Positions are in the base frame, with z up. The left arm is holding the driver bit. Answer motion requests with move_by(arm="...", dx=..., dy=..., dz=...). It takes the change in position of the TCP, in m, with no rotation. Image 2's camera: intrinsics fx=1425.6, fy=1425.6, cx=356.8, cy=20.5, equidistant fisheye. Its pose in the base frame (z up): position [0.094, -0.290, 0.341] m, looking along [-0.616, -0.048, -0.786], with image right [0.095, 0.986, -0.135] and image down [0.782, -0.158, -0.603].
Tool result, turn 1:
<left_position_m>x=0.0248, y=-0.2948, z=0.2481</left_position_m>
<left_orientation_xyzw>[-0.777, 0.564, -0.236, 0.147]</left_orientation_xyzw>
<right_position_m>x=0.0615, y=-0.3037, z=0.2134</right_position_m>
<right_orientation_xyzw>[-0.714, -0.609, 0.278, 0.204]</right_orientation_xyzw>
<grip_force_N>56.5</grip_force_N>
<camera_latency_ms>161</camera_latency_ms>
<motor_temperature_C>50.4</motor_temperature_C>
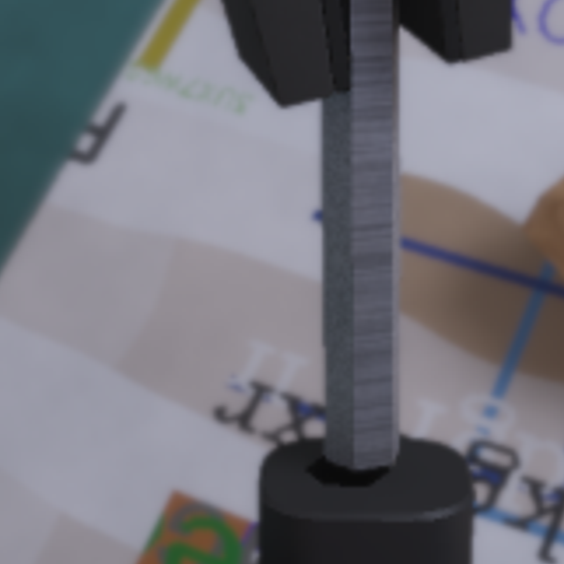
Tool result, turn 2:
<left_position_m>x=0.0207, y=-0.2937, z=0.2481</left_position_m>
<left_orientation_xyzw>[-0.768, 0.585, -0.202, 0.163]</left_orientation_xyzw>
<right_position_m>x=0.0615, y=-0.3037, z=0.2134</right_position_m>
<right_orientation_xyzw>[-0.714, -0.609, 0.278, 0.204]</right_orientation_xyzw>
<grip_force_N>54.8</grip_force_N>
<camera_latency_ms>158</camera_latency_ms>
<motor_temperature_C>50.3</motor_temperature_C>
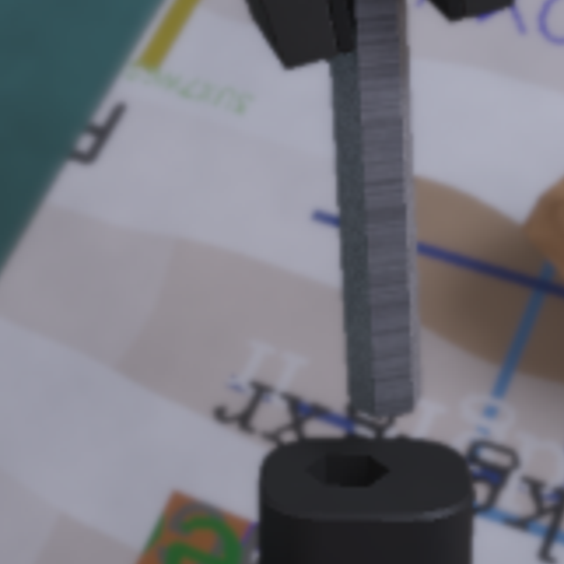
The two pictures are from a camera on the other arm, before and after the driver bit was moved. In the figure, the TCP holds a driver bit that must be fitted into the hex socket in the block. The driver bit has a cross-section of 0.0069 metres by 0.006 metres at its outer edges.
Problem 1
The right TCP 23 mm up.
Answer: move_by(arm="right", dx=0.0000, dy=0.0000, dz=0.0230)
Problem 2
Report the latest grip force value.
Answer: 54.8 N
